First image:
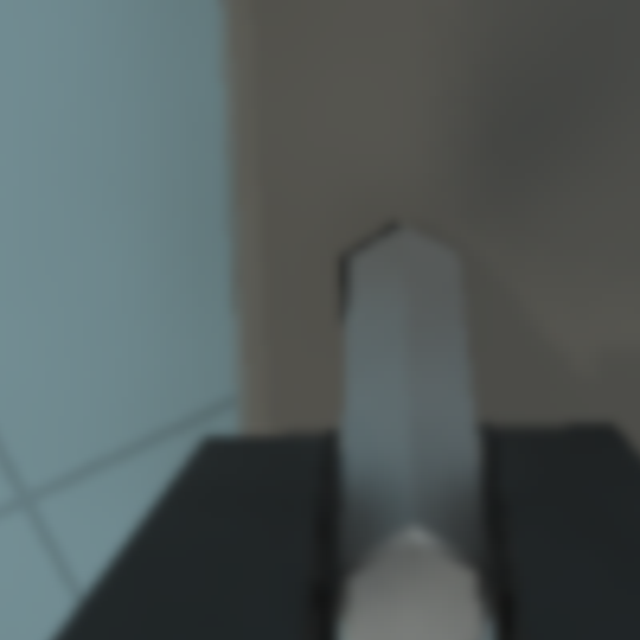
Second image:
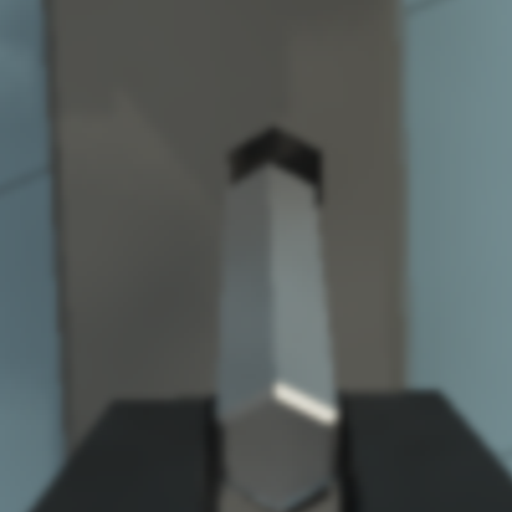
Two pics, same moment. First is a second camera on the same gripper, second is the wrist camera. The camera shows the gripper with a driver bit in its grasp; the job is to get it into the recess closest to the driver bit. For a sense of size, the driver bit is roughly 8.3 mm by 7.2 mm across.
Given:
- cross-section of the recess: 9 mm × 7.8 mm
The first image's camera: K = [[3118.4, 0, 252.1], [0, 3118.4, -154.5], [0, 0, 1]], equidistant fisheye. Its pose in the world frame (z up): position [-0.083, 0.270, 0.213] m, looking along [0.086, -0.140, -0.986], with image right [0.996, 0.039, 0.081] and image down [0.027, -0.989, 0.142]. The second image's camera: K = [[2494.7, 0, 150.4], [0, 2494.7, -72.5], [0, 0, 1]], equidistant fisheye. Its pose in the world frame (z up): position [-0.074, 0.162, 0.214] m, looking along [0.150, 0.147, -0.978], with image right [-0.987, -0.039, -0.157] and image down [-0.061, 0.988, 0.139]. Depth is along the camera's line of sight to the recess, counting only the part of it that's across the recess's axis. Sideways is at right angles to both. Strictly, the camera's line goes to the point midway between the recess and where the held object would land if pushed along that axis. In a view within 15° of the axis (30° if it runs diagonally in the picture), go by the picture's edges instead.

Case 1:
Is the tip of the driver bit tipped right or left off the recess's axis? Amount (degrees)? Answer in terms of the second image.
Left, 6.3°
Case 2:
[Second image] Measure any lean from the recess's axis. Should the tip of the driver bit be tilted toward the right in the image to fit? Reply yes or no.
yes
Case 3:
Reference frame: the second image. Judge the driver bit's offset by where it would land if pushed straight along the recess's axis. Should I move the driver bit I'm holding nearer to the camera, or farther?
I should move it nearer.
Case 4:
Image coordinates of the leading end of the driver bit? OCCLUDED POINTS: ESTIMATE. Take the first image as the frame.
(404, 283)
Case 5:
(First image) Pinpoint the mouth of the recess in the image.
(396, 286)
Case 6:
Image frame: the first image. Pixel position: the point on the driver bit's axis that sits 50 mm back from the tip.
(413, 559)
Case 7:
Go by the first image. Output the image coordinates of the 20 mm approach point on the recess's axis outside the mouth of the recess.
(437, 377)
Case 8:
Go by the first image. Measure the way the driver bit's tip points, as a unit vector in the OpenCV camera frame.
[0.04, -0.14, 0.99]
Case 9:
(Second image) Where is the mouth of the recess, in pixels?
(275, 177)
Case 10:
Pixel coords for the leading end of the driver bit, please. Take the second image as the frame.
(270, 211)
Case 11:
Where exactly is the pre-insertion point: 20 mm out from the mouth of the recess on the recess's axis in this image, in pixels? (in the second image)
(247, 239)
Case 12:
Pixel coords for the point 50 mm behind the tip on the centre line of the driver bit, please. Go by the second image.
(276, 414)
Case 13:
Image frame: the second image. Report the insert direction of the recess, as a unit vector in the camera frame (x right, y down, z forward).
[0.16, -0.14, 0.98]
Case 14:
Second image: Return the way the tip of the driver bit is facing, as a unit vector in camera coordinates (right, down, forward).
[0.04, -0.14, 0.99]
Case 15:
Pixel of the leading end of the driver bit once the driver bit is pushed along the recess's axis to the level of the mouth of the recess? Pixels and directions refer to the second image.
(277, 196)
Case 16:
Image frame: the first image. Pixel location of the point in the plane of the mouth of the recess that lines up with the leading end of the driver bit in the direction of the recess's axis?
(394, 262)
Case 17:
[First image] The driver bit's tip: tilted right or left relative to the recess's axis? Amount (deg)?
Right, 6.2°
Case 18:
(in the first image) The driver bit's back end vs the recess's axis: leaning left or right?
Left
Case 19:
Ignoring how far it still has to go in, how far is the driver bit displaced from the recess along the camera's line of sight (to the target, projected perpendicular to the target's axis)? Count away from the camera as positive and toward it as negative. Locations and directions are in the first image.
-1.5 mm
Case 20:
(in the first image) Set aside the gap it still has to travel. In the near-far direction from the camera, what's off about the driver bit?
It's too near the camera.
